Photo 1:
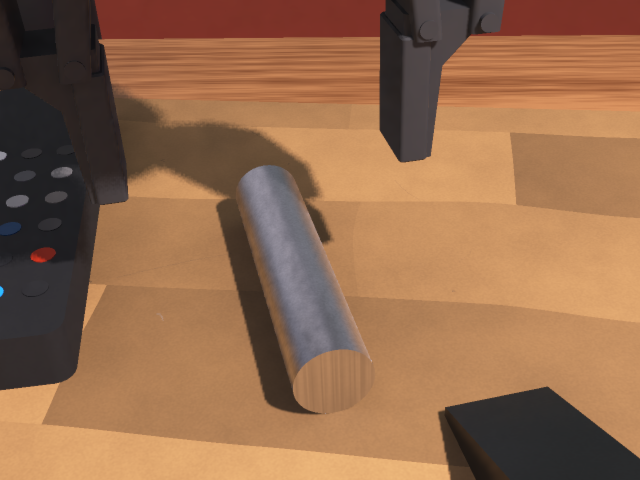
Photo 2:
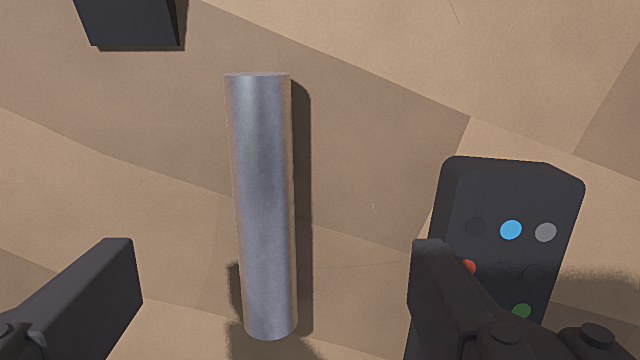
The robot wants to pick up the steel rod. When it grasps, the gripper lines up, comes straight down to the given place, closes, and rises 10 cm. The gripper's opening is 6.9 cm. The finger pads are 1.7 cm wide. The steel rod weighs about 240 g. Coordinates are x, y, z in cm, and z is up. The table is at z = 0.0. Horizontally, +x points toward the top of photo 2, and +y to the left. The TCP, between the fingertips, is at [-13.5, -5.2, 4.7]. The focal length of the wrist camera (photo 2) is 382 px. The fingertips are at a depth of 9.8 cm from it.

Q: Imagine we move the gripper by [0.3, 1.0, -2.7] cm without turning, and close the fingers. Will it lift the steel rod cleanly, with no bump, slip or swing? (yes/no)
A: no

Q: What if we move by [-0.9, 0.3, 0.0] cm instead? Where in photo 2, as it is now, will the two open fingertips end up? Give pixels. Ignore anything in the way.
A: [133, 301] and [396, 301]

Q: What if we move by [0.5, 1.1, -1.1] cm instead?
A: [115, 233] and [363, 234]

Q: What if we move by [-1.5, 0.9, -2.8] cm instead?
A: [155, 264] and [358, 264]

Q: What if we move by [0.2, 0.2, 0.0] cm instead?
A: [128, 265] and [400, 266]

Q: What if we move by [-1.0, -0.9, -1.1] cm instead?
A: [194, 279] and [428, 280]
